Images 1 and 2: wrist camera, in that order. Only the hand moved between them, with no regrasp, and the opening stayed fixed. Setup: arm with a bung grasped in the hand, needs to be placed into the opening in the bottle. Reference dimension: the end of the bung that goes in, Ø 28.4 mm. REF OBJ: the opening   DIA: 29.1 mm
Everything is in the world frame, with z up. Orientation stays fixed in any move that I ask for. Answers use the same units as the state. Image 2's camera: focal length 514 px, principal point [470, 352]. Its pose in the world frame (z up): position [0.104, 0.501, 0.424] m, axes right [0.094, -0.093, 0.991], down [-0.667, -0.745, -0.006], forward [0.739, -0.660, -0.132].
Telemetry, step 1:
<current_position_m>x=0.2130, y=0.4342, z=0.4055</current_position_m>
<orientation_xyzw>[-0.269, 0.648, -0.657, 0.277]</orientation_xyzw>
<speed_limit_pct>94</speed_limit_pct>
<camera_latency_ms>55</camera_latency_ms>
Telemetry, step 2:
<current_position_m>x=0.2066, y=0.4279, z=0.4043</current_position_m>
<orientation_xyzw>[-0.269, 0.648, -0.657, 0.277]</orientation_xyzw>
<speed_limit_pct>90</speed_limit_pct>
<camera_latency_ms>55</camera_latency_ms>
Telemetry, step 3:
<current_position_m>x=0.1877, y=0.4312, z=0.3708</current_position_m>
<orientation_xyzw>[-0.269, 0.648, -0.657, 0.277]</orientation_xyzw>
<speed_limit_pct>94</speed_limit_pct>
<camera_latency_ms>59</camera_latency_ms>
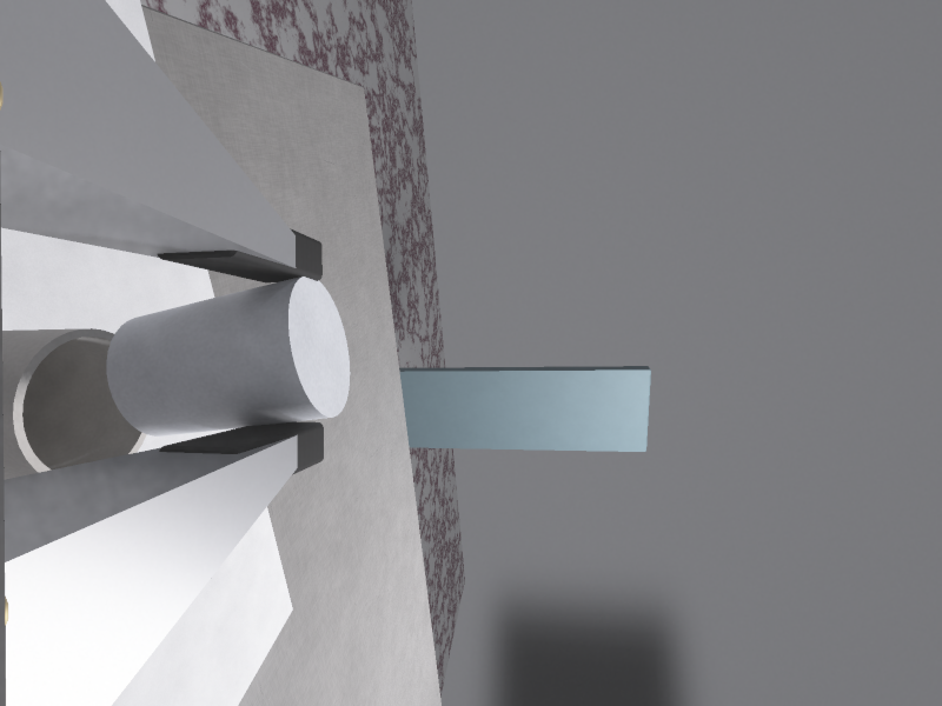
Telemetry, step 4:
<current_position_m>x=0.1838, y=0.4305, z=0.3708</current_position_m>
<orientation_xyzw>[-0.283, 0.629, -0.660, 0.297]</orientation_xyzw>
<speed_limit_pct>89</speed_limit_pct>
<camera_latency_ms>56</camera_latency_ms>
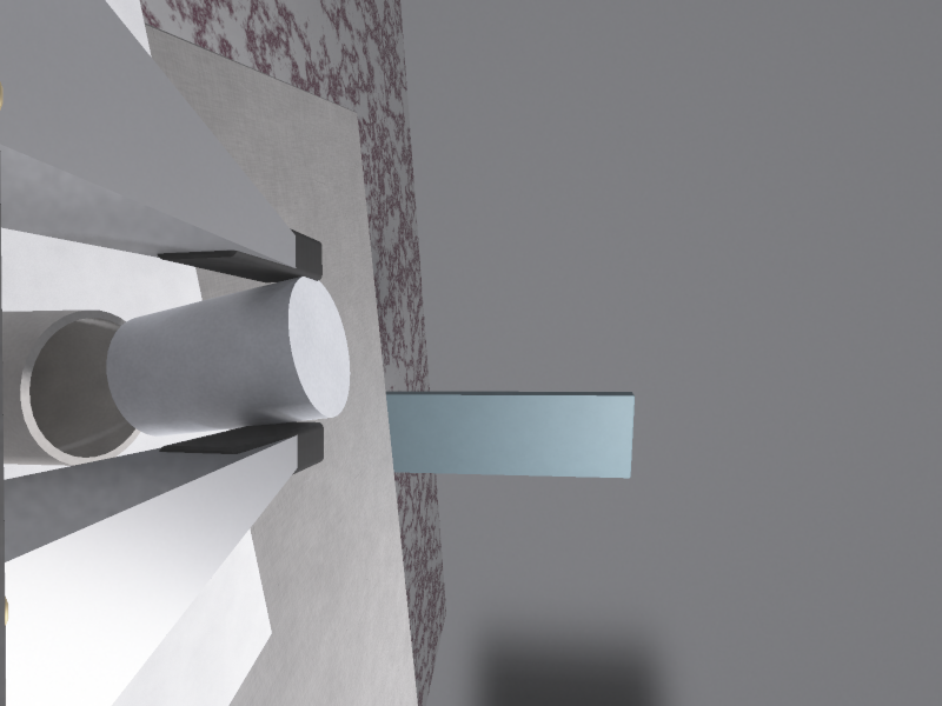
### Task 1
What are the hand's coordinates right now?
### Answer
x=0.1838, y=0.4305, z=0.3708
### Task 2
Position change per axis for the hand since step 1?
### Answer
x=-0.0292, y=-0.0037, z=-0.0347
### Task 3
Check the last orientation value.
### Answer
[-0.283, 0.629, -0.660, 0.297]
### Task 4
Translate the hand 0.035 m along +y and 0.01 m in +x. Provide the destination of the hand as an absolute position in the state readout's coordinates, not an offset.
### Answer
x=0.1938, y=0.4655, z=0.3708
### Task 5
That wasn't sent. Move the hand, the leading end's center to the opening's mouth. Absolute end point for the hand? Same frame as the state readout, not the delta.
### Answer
x=0.1782, y=0.4327, z=0.3618
